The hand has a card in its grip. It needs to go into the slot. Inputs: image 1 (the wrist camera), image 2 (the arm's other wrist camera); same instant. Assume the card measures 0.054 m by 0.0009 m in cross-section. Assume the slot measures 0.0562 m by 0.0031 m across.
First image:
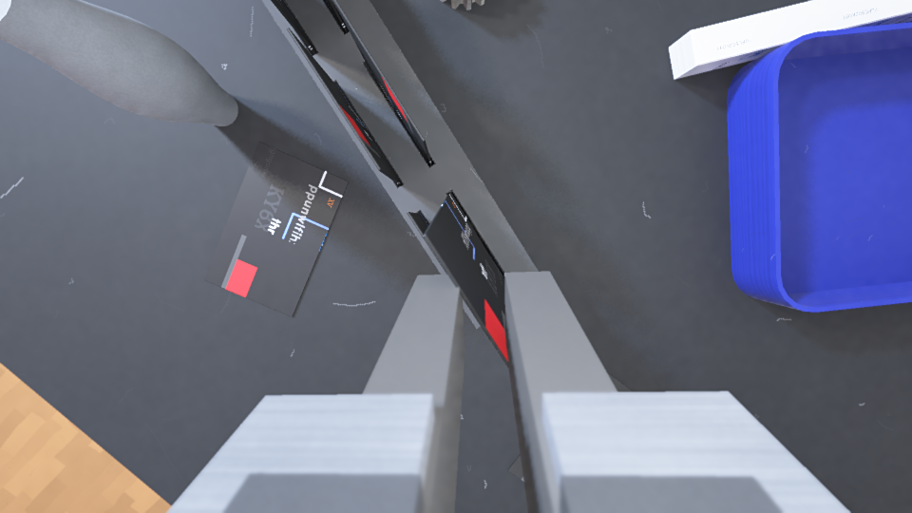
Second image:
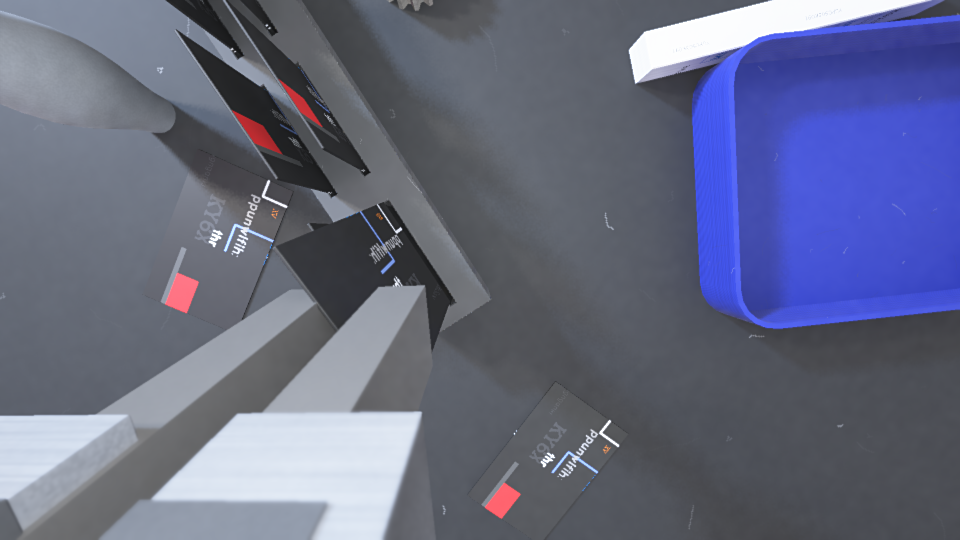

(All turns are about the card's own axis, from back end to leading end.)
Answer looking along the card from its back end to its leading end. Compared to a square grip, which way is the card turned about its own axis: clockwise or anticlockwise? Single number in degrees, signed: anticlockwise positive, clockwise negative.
+29
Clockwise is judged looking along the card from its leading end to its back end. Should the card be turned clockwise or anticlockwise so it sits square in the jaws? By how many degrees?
Anticlockwise, 29°
